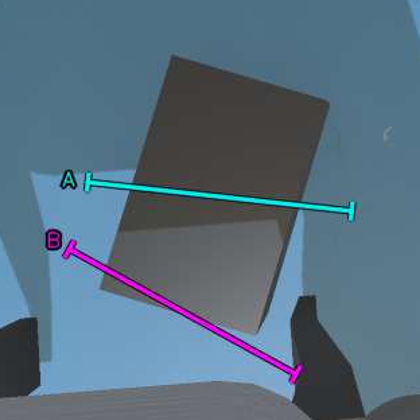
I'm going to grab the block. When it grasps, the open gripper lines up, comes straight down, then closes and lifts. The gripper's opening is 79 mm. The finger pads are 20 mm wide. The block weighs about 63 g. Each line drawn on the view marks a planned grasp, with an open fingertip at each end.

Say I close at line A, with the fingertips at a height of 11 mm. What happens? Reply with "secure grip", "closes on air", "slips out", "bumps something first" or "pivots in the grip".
secure grip
